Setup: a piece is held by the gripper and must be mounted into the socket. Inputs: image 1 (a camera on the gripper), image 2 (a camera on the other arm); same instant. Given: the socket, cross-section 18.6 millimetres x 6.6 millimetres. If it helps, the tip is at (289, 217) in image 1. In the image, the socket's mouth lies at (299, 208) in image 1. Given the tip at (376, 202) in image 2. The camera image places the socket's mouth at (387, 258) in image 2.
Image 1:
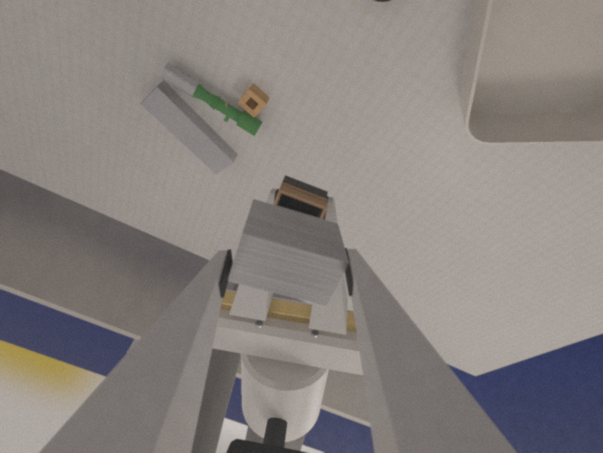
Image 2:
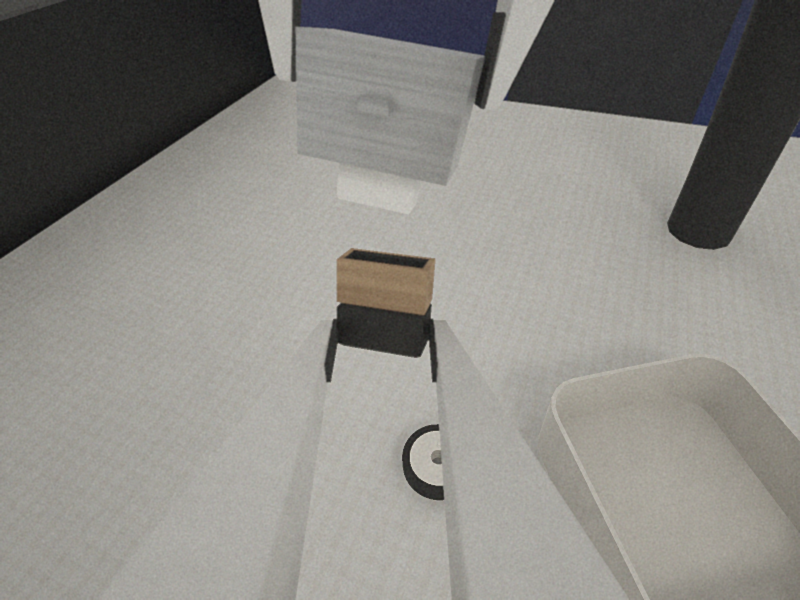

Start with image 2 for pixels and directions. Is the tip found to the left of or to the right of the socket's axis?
left
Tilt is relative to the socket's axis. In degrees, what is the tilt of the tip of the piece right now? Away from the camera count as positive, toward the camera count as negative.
+9°
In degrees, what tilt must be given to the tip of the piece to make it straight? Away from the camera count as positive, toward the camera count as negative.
-9°
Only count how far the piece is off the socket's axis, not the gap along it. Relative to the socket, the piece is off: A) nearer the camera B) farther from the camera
B
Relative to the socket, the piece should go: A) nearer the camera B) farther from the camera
A
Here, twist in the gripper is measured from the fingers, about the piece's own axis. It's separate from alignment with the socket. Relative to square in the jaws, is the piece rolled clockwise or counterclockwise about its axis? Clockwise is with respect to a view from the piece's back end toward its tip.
clockwise
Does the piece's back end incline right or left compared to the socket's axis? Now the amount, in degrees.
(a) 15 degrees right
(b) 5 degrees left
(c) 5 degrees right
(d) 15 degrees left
c
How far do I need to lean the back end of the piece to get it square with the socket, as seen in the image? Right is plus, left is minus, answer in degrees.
-5°
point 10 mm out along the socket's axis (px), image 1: (297, 217)
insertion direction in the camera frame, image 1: [0.07, -0.39, 0.92]
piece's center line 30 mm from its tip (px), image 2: (394, 63)
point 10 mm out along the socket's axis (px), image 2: (388, 218)
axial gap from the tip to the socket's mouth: 13.4 mm
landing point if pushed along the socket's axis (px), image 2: (374, 257)
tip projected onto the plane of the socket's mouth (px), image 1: (292, 205)
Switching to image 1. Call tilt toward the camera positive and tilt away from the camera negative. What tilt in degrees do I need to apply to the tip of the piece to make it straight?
-8°
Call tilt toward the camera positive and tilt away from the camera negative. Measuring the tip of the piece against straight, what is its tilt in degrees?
+8°
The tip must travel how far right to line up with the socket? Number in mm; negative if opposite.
3.2
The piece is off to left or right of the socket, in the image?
Left
